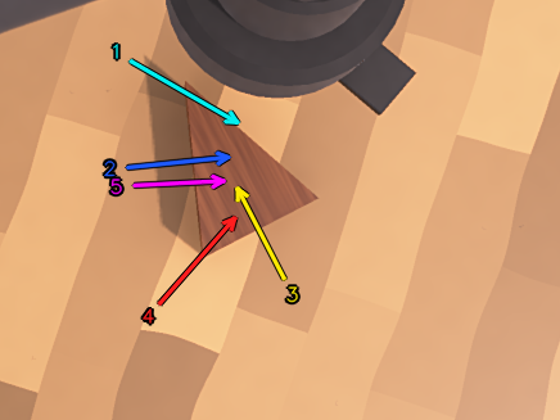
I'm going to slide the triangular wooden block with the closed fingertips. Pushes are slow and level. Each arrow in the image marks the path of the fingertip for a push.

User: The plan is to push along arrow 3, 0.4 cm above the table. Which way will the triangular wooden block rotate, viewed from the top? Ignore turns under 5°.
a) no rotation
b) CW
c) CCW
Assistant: a
